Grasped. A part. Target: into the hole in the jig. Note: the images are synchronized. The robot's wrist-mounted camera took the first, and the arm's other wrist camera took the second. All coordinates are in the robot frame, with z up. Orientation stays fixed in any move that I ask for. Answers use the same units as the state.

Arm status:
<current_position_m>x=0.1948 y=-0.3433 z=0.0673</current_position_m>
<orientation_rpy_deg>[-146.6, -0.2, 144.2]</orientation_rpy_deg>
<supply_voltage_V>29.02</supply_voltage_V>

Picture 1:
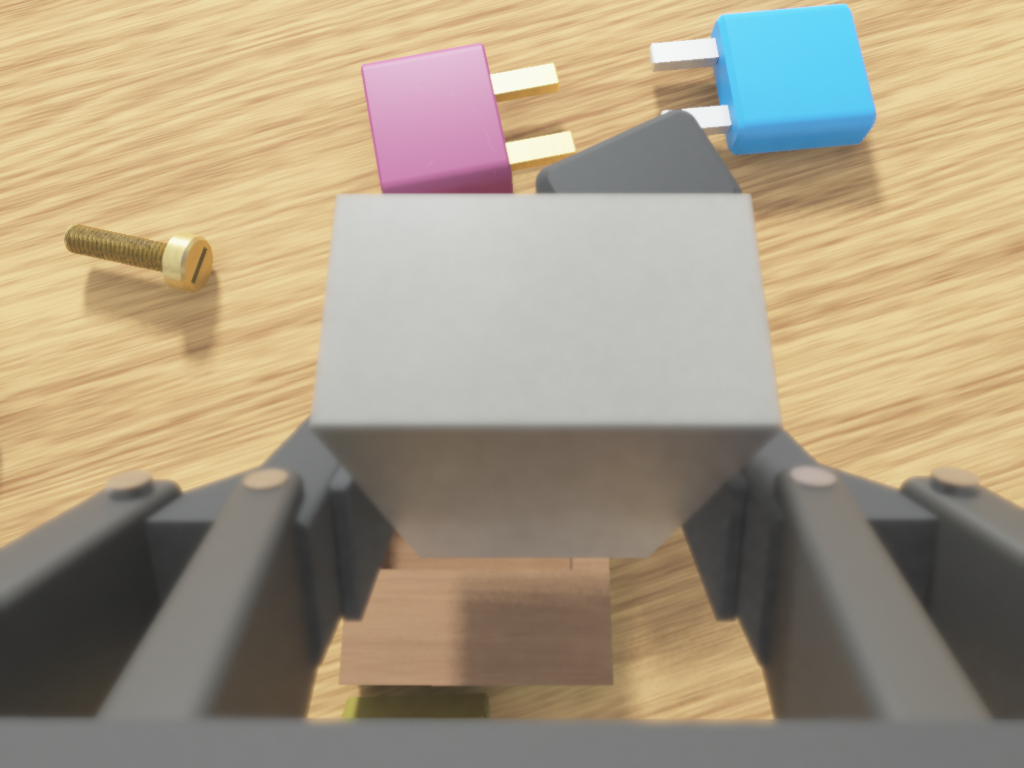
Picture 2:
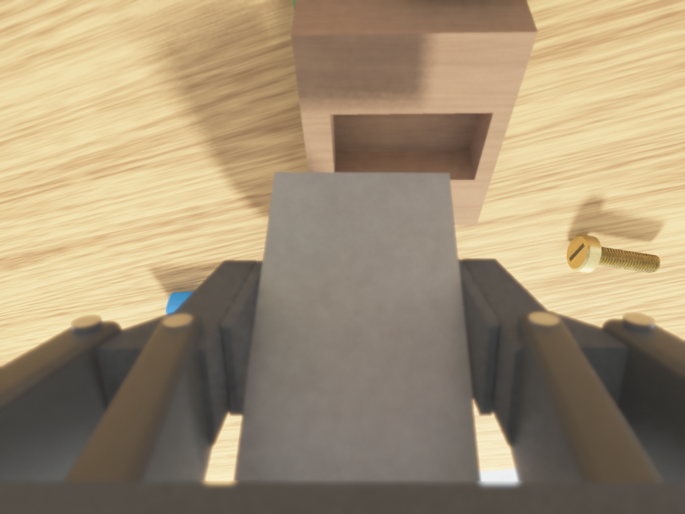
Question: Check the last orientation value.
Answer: [-146.6, -0.2, 144.2]
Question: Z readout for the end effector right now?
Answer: 0.0673
